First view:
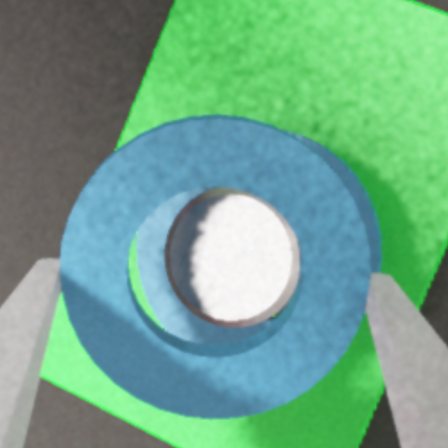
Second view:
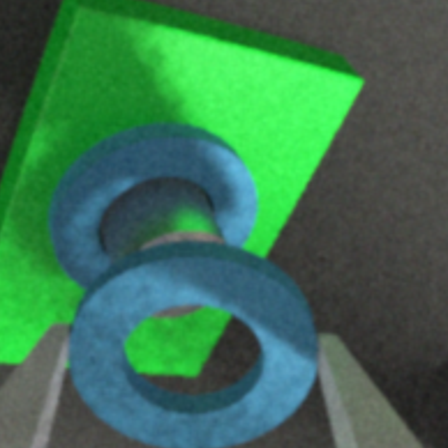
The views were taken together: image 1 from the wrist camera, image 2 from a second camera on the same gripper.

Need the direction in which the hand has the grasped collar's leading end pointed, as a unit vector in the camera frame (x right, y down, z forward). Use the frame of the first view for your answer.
[0.01, -0.19, 0.98]
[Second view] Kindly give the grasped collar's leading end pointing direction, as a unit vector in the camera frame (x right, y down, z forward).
[0.03, -0.54, 0.84]
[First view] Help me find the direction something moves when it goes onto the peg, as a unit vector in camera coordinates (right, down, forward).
[0.29, 0.00, 0.96]
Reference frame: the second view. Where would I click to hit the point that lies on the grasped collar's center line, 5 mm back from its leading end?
(193, 359)
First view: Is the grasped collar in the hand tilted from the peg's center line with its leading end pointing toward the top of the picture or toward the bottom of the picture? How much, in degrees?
10.6 deg up
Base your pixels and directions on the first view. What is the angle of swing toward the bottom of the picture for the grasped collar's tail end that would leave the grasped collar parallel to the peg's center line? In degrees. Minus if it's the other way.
-10.6
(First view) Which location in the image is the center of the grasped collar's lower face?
(214, 263)
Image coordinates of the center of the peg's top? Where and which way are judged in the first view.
(229, 257)
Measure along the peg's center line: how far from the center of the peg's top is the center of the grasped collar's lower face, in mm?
16.6 mm
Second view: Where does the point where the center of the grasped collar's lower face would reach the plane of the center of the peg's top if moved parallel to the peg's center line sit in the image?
(170, 283)
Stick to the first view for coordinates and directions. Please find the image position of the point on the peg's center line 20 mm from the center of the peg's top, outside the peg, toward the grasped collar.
(196, 266)
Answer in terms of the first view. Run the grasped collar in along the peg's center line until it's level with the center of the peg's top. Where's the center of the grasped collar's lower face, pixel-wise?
(240, 256)
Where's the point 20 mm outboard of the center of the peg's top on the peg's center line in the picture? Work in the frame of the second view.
(207, 353)
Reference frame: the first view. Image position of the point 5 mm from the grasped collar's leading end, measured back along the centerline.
(214, 272)
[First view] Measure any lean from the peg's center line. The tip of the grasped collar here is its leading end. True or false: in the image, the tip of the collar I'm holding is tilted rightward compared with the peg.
False
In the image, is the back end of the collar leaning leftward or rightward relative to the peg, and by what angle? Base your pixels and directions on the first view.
Rightward, 15.9°
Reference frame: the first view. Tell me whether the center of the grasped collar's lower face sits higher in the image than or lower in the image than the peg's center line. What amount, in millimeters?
0.2 mm higher
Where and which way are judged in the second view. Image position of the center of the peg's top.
(179, 281)
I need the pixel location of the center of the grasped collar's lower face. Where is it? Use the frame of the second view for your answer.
(193, 343)
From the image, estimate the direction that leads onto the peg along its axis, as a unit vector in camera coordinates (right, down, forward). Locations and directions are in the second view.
[-0.25, -0.66, 0.71]
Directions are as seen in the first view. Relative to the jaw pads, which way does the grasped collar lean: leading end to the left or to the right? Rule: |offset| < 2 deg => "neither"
neither
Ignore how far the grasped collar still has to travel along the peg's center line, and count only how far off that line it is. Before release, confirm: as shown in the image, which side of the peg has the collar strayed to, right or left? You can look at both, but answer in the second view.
Left
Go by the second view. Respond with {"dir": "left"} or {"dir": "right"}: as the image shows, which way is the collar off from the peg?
{"dir": "left"}
